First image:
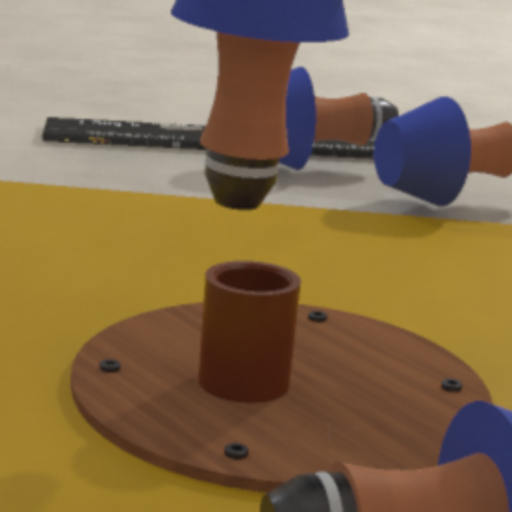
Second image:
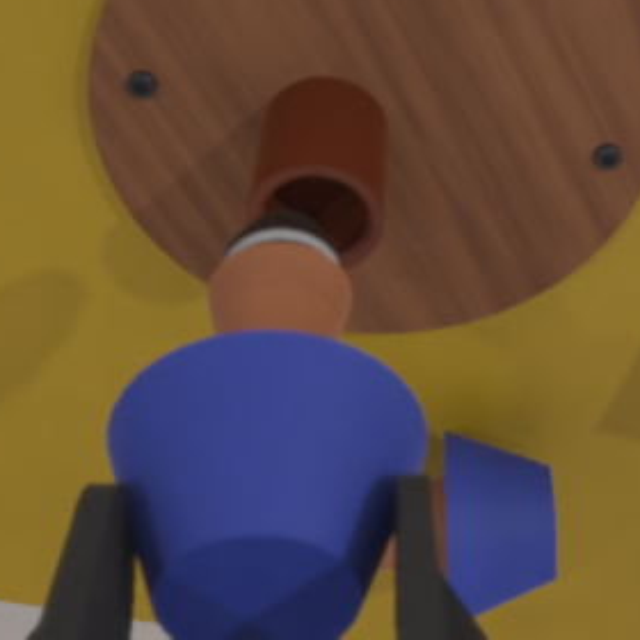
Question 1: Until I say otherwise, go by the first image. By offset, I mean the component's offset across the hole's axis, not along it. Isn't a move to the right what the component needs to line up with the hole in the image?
Yes
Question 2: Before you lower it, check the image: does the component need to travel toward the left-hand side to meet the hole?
No
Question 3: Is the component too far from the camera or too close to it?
Too far from the camera, by 6 mm.
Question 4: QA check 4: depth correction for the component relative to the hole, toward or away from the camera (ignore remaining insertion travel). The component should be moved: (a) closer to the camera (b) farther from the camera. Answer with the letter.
a
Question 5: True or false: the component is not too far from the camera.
False
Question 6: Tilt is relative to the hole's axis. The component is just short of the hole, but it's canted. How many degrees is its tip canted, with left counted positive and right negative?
+3°
